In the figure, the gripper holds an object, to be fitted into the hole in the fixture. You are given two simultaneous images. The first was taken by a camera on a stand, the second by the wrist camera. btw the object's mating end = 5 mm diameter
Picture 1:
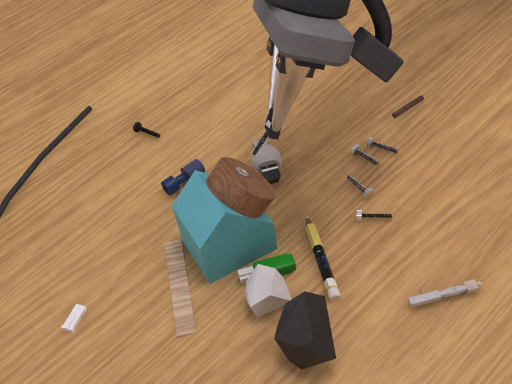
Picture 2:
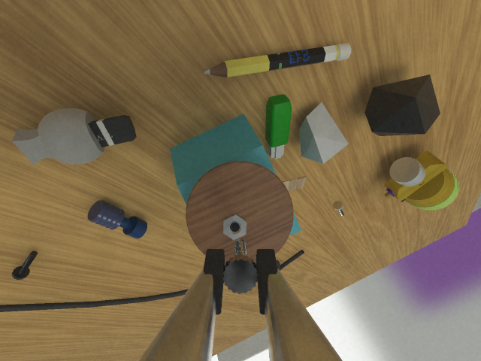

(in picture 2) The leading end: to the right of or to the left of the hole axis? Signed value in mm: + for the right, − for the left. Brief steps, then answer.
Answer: Leading end at (240, 243), hole at (234, 227)
Gap along the axis ≈ 20.0 mm
Pushed straight in, it lands at (240, 232)
Its miss has a component of 5.8 px to the right
Scale that way ≈ 1.8 px/mm
Offset = 5.8 / 1.8 = 3.2 mm
=> 3.2
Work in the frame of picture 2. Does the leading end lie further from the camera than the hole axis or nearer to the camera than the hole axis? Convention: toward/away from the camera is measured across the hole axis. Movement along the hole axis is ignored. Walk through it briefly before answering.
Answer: Picture 2: leading end at (240, 243), hole at (234, 227)
Picture 1: leading end at (253, 154), hole at (242, 171)
Let g be the gap along the axis, d the offset away from picture 2's camera, and s the offset to the right in picture 2
s ≈ 3.2 mm
In picture 2 it looks 7.3 mm out along the axis: 0.26 g + 0.97 d - 0.04 s = 7.3
In picture 1 it looks 17.8 mm out along the axis: 0.95 g - 0.1 d - 0.3 s = 17.8
Solving: g = 20.0 mm, d = 2.3 mm
=> further
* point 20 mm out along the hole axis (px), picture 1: (254, 153)
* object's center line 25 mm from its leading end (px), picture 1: (268, 131)
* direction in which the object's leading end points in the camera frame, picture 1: [-0.55, 0.77, 0.33]
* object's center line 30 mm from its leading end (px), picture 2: (240, 271)
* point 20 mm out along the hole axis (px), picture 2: (233, 238)
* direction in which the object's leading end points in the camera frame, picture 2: [0.00, -0.07, 1.00]
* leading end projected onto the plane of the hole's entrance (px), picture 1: (240, 171)
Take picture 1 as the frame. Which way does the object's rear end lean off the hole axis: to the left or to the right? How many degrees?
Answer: 0°
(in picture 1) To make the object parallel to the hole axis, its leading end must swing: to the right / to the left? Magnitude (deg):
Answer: 0°
